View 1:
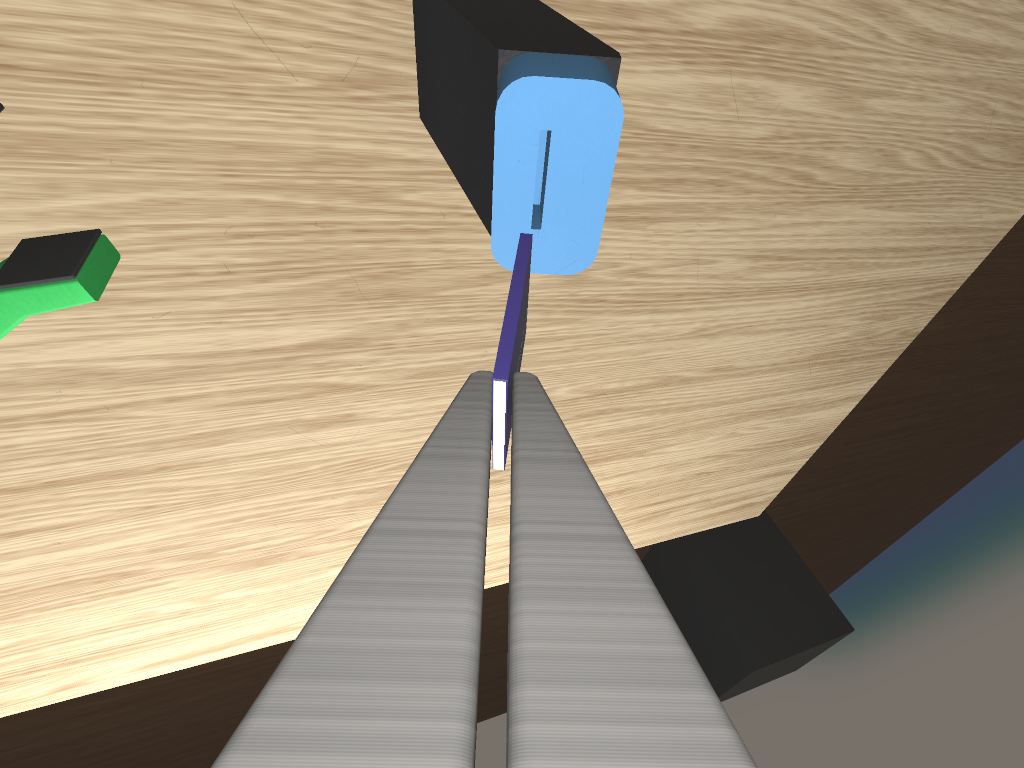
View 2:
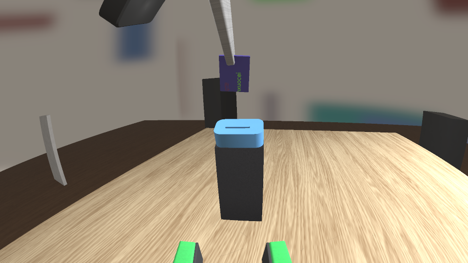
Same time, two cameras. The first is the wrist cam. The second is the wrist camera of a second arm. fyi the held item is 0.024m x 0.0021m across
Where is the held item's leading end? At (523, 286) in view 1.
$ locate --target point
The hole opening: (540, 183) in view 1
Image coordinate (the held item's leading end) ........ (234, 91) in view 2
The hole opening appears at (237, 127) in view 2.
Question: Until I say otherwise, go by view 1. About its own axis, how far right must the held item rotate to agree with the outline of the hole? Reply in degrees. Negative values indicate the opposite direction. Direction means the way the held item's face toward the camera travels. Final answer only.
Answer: 1
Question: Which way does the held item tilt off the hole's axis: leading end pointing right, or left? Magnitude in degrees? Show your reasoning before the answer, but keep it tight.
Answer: Leading end at (523, 286)
30 mm back along its center line: (500, 419)
If it were straight, that would be at (523, 408)
The difference has a component of 23.6 px left
At about 6.71 px/mm, that's 23.6 / 6.71 = 3.5 mm
Its back end leans asin(3.5 / 30) = 7° that way, so its leading end points right
Final answer: 7 degrees right
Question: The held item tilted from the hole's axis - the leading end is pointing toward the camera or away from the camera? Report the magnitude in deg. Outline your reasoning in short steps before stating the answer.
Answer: If it were straight, the held item would be seen about 36° from end-on
It's seen about 42° from end-on
Its back end leans 42 - 36 = 6° away from the camera, so its leading end points toward the camera
Final answer: 6 degrees toward
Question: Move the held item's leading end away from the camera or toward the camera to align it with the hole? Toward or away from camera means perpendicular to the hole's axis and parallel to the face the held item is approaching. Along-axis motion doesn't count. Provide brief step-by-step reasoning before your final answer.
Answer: View 1: leading end at (523, 286), hole at (540, 183)
View 2: leading end at (234, 91), hole at (237, 127)
Let g be the gap along the axis, d the offset away from view 1's camera, and s the offset to the right in view 1
s ≈ -4.0 mm
In view 1 it looks 17.9 mm out along the axis: 0.44 g + 0.9 d + 0.03 s = 17.9
In view 2 it looks 31.1 mm out along the axis: 0.84 g - 0.03 d + 0.54 s = 31.1
Solving: g = 39.6 mm, d = 0.7 mm
Final answer: toward
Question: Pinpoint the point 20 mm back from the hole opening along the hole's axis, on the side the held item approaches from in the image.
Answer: (542, 227)
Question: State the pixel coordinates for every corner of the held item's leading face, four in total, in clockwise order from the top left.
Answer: (520, 232), (532, 233), (526, 331), (515, 330)
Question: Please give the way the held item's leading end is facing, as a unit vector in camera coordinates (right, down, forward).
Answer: [0.12, -0.77, 0.63]
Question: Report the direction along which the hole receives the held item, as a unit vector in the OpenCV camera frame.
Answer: [0.01, -0.71, 0.70]
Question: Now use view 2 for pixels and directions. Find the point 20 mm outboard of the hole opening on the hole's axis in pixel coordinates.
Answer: (235, 109)
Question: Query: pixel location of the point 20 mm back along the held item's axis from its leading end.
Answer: (234, 69)
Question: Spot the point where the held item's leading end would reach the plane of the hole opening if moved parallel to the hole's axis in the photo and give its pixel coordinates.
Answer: (238, 129)
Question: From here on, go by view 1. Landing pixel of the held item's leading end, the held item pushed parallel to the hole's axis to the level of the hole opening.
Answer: (523, 186)
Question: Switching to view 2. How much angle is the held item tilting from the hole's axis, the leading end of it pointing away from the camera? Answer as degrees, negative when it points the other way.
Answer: 7
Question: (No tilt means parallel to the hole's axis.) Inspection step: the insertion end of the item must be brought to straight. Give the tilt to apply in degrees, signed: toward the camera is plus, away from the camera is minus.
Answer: 7°
